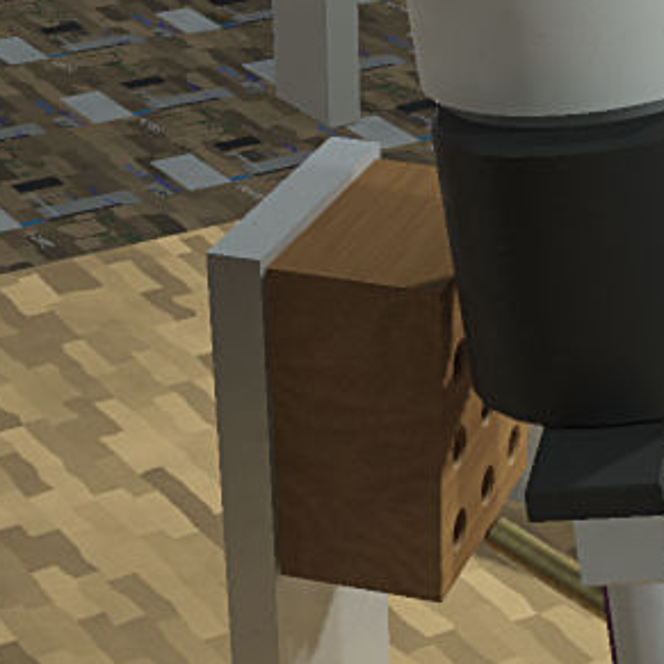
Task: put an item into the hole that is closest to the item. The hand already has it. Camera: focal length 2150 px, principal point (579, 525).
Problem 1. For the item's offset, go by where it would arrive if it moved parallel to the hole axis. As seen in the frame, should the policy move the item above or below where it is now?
Below
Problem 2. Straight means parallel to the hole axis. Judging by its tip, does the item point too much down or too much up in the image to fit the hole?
up
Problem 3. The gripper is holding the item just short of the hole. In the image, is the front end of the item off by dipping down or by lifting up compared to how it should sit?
up
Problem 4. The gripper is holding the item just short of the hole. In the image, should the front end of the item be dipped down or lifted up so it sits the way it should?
down
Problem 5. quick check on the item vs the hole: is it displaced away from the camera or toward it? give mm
toward the camera, 2.8 mm
